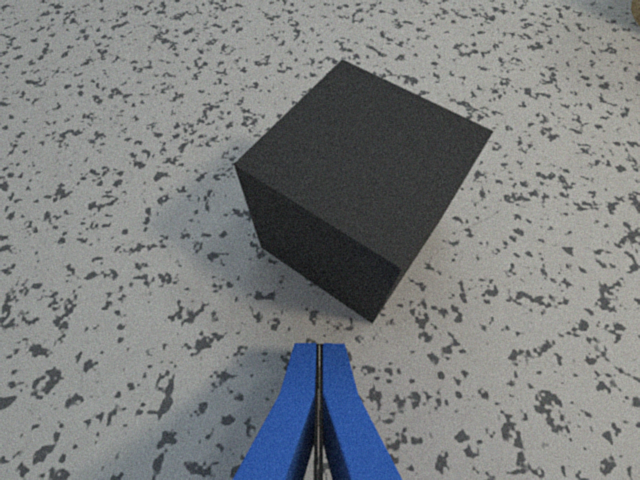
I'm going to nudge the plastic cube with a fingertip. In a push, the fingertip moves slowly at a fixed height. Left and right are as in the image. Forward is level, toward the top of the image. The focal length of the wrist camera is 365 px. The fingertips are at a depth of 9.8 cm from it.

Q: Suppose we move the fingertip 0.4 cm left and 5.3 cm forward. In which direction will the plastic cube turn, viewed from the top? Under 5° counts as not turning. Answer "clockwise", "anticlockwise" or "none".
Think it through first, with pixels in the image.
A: The push goes from (319, 365) to (308, 201).
In the image, it goes mostly up.
The center of mass is at (358, 198). Projected to the push's height, it's at (355, 215).
The push's line passes left of the center of mass.
Pushing up, left of the center of mass, turns it clockwise.
Answer: clockwise

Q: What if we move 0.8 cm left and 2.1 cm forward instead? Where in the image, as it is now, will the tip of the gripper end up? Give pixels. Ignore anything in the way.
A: (293, 291)

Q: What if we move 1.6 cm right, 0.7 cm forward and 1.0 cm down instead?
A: (371, 346)
